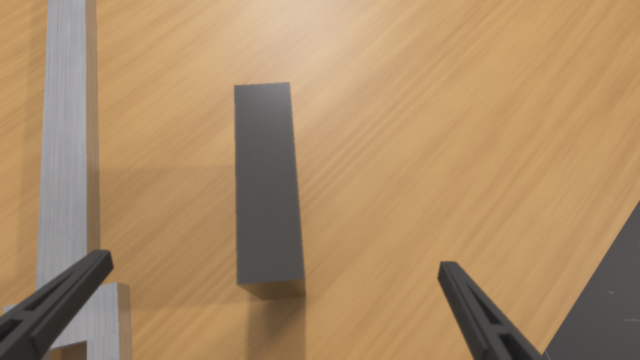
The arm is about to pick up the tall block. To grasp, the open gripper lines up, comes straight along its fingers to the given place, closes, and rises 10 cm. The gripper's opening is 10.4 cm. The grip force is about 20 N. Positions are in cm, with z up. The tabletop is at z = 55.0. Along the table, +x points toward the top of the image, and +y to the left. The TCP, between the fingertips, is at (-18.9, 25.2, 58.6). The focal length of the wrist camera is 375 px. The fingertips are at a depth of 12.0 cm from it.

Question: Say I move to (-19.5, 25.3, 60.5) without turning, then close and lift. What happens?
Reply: It's held firmly, and lifts cleanly.
